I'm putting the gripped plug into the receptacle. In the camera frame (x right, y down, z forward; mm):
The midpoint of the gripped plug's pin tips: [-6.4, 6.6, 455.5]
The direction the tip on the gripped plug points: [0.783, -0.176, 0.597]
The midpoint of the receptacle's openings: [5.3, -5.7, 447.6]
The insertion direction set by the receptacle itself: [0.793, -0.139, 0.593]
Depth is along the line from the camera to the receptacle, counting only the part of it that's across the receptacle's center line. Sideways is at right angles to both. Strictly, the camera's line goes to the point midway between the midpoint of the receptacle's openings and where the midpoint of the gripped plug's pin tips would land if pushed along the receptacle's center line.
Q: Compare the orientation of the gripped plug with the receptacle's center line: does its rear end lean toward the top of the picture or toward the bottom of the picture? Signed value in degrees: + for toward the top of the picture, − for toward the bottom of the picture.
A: -2.2

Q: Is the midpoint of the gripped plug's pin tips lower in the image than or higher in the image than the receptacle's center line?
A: Lower

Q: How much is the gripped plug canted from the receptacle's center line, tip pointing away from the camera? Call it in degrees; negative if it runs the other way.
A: +0.3

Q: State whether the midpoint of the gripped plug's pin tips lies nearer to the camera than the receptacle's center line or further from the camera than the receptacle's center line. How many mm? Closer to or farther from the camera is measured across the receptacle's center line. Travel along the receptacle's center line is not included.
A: 14.4 mm further
